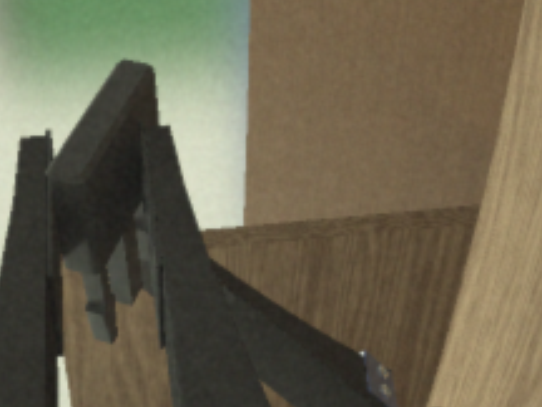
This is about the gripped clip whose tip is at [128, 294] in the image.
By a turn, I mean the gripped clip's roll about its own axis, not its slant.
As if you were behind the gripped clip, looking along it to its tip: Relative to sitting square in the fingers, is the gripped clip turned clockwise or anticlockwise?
Clockwise
